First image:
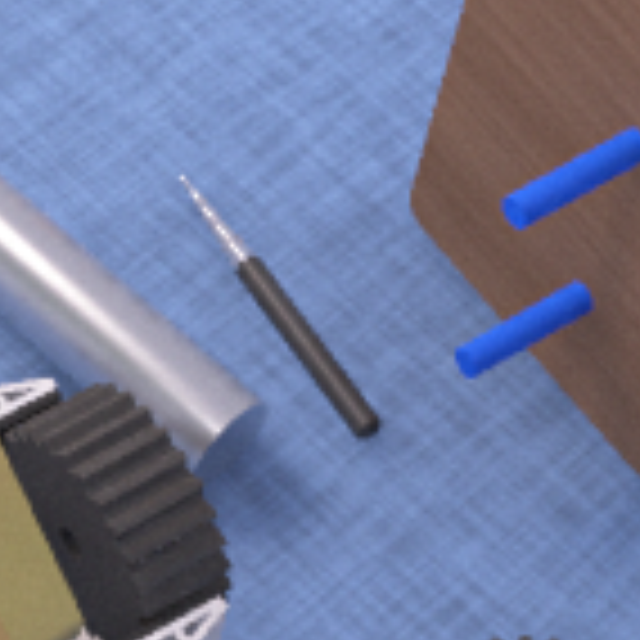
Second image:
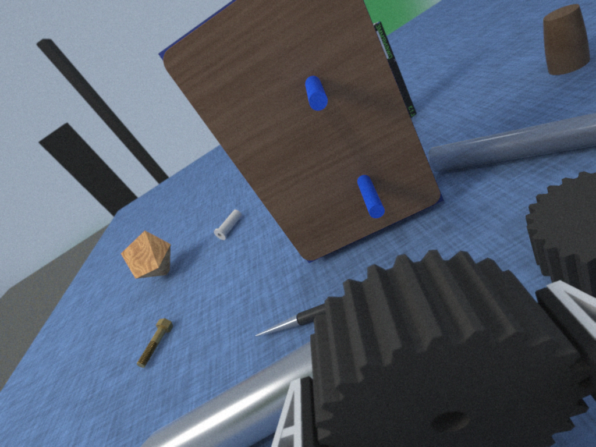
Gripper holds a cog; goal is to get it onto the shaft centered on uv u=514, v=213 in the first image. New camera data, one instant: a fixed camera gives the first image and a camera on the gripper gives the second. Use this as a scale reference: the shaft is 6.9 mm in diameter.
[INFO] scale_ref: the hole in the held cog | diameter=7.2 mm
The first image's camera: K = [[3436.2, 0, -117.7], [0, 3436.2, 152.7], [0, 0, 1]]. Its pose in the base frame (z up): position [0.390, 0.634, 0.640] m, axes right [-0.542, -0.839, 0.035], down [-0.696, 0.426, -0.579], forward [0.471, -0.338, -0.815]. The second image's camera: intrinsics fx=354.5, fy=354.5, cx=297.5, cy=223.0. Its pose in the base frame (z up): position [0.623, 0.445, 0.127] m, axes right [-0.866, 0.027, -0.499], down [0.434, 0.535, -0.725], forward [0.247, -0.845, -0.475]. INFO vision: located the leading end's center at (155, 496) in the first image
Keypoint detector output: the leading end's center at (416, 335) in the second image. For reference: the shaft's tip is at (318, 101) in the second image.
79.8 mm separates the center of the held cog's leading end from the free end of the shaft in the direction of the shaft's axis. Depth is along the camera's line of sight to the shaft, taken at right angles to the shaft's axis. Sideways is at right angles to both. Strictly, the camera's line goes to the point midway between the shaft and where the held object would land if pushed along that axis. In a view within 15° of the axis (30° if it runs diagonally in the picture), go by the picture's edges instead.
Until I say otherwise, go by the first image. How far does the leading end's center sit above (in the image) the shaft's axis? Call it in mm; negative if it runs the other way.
-14

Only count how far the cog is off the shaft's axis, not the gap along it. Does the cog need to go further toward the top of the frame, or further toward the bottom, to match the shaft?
Further toward the top

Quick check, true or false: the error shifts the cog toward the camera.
False

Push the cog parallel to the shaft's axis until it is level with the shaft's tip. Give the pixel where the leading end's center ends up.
(474, 316)

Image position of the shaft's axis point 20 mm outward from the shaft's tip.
(433, 258)

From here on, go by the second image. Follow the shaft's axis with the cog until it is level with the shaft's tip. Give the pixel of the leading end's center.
(358, 184)

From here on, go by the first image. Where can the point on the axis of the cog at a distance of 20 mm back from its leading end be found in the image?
(71, 543)

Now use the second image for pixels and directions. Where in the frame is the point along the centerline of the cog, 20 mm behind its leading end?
(449, 421)

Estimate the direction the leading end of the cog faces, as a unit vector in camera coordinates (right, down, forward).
[-0.03, -0.53, 0.84]
